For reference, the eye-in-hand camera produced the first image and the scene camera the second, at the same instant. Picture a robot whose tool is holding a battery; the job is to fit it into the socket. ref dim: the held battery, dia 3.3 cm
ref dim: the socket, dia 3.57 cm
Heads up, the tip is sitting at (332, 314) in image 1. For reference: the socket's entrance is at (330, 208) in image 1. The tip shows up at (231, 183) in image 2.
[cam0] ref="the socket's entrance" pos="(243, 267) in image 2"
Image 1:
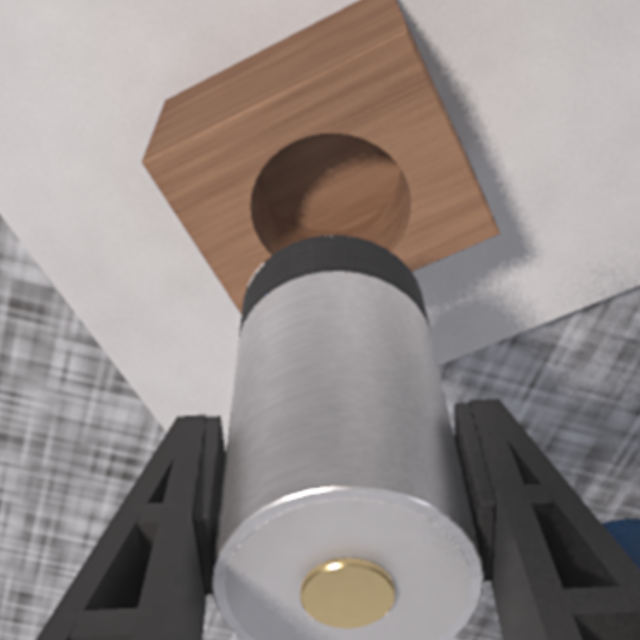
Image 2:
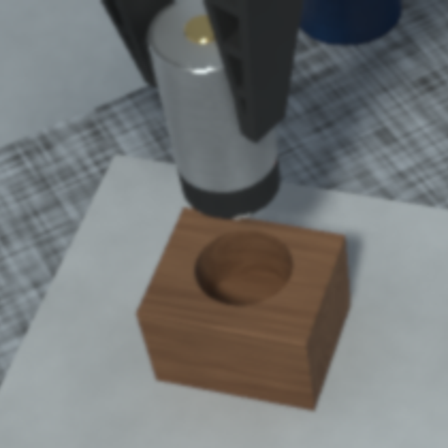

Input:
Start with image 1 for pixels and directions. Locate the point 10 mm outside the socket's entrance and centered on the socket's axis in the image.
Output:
(332, 229)

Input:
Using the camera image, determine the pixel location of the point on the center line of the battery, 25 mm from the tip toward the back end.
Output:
(337, 401)

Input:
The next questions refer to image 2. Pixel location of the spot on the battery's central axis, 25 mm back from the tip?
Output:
(221, 125)

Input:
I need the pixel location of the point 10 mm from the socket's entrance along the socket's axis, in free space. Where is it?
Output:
(240, 248)

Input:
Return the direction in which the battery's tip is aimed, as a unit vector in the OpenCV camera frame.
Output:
[0.03, 0.50, 0.86]

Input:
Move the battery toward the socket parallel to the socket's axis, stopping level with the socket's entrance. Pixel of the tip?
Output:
(246, 267)

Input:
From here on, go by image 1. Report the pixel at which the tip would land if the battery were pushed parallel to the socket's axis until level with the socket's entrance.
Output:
(326, 211)

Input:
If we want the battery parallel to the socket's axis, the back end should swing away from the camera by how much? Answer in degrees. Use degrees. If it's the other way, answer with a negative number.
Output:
0

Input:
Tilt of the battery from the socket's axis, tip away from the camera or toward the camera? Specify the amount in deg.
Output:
0 degrees

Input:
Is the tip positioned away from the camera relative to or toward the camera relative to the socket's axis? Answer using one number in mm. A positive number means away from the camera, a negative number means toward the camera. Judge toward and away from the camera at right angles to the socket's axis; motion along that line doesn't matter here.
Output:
0.6

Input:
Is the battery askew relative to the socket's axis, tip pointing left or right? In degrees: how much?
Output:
0 degrees

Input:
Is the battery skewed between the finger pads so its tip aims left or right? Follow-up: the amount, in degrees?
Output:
0 degrees

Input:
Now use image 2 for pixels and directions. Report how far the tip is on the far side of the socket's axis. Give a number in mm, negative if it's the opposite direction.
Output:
-0.3
